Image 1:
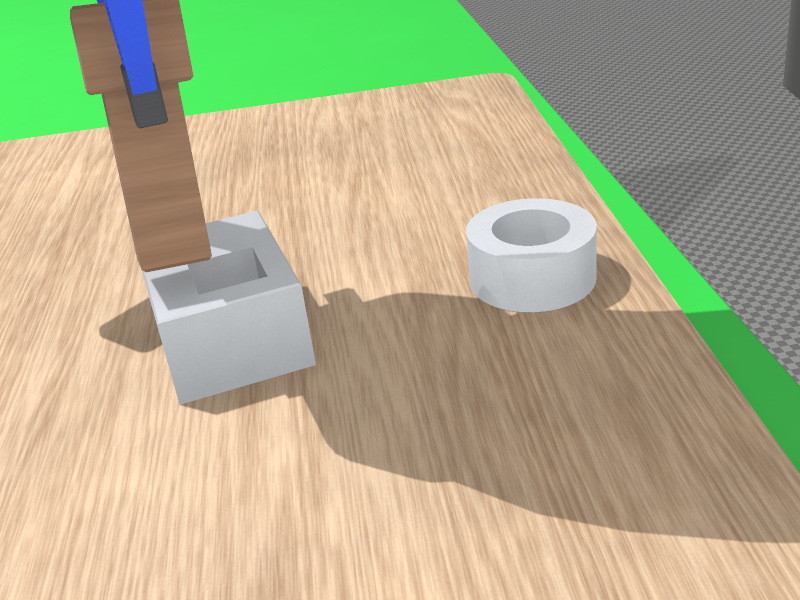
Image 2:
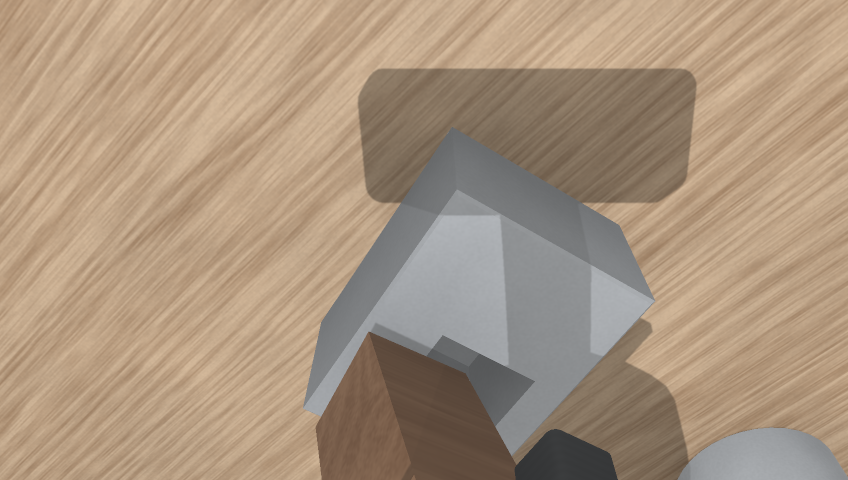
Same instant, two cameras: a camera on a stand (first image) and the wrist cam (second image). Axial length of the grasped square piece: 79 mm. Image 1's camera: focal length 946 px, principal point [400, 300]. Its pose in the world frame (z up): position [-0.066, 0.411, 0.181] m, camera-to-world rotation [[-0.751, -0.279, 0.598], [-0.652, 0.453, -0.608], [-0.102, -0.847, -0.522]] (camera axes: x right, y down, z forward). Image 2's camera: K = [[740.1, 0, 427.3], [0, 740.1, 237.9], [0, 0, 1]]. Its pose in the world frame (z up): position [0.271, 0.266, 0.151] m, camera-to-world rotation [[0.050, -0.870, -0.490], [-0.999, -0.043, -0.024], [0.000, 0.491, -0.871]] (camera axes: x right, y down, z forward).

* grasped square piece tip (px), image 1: [174, 261]
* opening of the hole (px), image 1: [226, 270]
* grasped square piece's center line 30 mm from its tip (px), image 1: [155, 168]
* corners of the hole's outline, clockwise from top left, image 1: [187, 263], [252, 247], [267, 276], [198, 294]
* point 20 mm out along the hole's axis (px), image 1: [214, 215]
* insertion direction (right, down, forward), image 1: [0.10, 0.85, 0.52]
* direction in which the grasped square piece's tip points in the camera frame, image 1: [0.14, 0.96, 0.25]
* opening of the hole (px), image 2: [459, 395]
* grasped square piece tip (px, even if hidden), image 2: [390, 396]
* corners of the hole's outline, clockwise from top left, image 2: [442, 335], [535, 381], [474, 449], [385, 408]
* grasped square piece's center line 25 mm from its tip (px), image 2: [414, 470]
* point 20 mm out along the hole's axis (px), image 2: [463, 467]
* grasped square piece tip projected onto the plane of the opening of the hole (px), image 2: [392, 368]
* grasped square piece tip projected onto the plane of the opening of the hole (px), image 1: [180, 284]

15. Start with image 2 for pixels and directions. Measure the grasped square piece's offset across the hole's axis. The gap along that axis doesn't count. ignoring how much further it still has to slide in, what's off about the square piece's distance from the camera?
it's too close

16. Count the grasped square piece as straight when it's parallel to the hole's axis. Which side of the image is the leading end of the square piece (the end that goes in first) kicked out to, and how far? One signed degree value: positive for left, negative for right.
12°

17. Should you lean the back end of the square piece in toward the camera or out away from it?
away

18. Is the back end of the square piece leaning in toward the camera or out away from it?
toward

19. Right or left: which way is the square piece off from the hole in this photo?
It's off to the left.

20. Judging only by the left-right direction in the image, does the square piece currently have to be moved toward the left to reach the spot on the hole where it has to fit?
No
